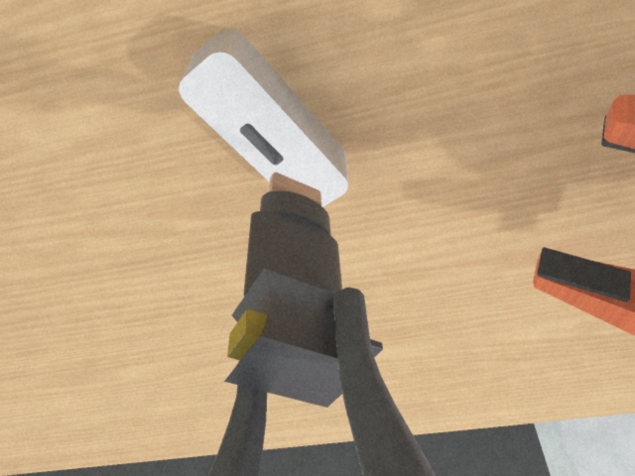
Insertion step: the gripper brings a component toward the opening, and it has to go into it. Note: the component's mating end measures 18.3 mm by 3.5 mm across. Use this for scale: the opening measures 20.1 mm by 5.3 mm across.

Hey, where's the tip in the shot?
(295, 184)
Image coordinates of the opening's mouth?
(262, 144)
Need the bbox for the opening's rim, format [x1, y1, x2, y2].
[237, 121, 285, 166]
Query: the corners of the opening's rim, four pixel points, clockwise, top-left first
(237, 129), (248, 121), (285, 159), (274, 166)
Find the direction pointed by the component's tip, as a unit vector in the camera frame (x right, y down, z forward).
[-0.04, -0.68, 0.73]
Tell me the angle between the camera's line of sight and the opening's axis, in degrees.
33 degrees
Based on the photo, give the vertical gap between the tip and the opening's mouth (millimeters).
21.9 mm
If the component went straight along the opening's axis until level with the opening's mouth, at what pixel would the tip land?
(298, 148)
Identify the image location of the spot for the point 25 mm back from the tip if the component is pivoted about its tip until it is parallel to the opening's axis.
(292, 235)
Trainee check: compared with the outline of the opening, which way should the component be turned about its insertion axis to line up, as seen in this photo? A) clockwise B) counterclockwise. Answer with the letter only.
A
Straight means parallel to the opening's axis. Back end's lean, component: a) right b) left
a
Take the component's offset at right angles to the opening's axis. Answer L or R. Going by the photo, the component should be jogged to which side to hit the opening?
L
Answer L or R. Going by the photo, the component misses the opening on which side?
R
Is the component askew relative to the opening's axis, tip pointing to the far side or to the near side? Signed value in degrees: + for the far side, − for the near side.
1
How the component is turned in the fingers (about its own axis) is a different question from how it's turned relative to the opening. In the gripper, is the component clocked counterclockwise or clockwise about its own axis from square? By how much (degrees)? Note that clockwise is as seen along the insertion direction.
Counterclockwise, 26 degrees
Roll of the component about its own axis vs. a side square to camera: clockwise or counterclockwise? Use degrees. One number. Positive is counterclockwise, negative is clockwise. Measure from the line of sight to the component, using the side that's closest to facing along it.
-28
